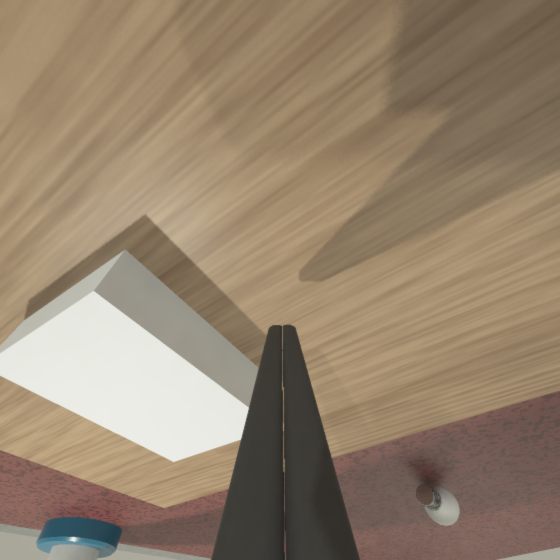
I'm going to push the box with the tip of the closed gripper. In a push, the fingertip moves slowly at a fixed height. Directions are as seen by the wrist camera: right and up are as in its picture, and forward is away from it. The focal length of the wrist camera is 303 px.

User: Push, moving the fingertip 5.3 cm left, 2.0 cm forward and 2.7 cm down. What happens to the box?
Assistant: It slides along with almost no turn.

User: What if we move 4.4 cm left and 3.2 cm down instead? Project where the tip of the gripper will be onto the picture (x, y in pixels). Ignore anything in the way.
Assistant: (181, 401)
